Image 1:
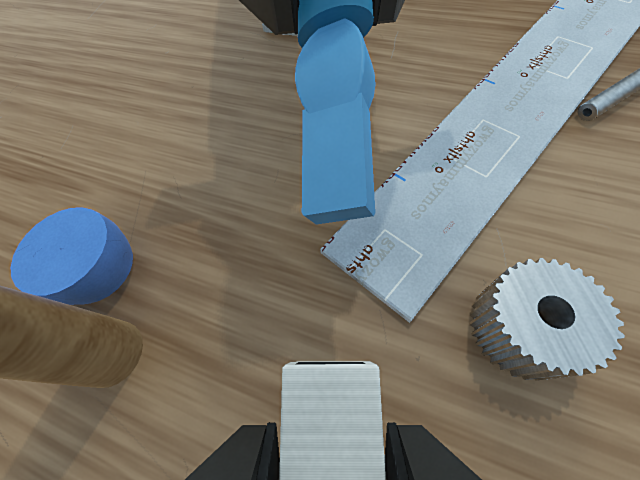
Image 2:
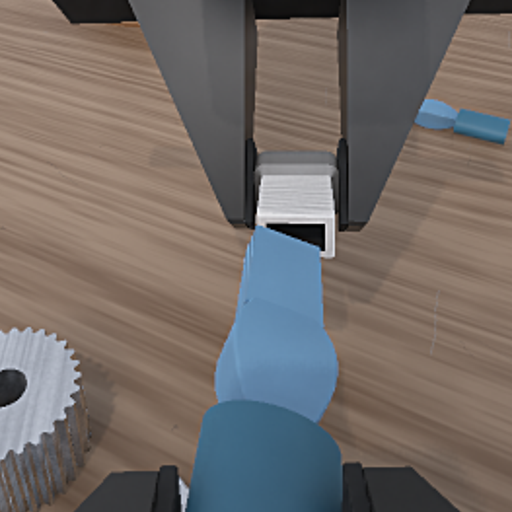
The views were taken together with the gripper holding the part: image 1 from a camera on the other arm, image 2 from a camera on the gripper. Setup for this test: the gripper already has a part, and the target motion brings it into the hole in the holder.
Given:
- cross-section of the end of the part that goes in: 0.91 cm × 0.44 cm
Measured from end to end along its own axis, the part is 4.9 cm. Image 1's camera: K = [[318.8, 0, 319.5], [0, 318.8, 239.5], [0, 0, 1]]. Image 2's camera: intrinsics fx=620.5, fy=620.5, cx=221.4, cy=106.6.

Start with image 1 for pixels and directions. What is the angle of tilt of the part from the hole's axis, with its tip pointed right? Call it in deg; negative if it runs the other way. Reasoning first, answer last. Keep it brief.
Tip at [338, 215]
30 mm back along its center line: [334, 41]
If it were straight, that would be at [334, 47]
The difference has a component of 0.3 px right
At about 6.13 px/mm, that's 0.3 / 6.13 = 0.0 mm
Its tail end leans asin(0.0 / 30) = 0° that way
Final answer: 0

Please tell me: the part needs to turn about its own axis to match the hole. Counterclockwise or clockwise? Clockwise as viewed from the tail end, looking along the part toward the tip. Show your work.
Across its tip, its midline runs from [310, 220] to [369, 211]
Matched to the hole, that would run from [307, 216] to [370, 215]
So it's rolled about 22° clockwise
Final answer: counterclockwise

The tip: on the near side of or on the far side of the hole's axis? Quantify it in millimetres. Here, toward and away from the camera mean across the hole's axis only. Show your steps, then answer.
Image 1: tip at [338, 215], hole at [330, 363]
Image 2: tip at [282, 248], hole at [295, 237]
Let g be the gap along the axis, d the offset away from image 1's camera, and s the offset to the right in image 1
s ≈ 1.6 mm
In image 1 it looks 18.7 mm out along the axis: 1.0 g + 0.06 d = 18.7
In image 2 it looks 1.5 mm out along the axis: 0.54 g + 0.84 d + 0.01 s = 1.5
Solving: g = 19.3 mm, d = -10.7 mm
Final answer: near side, 10.7 mm

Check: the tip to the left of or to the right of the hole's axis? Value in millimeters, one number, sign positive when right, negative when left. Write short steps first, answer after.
Tip at [338, 215], hole at [330, 363]
Gap along the axis ≈ 19.3 mm
Pushed straight in, it lands at [342, 368]
Its miss has a component of 12.1 px right
Scale that way ≈ 7.5 px/mm
Offset = 12.1 / 7.5 = 1.6 mm
Final answer: +1.6

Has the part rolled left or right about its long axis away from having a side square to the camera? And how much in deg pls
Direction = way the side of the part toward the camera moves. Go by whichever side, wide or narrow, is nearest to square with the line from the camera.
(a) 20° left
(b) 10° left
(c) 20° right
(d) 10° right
a
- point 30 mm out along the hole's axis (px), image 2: [293, 367]
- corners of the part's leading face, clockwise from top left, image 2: [258, 224], [318, 246], [306, 271], [248, 249]
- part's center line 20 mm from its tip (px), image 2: [276, 347]
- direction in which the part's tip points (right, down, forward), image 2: [0.12, -0.32, 0.94]
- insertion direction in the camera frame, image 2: [0.12, -0.36, 0.93]
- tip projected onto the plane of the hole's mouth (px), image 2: [286, 182]

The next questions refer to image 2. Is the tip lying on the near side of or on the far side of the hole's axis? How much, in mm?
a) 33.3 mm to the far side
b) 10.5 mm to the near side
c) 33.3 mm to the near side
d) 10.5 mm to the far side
b
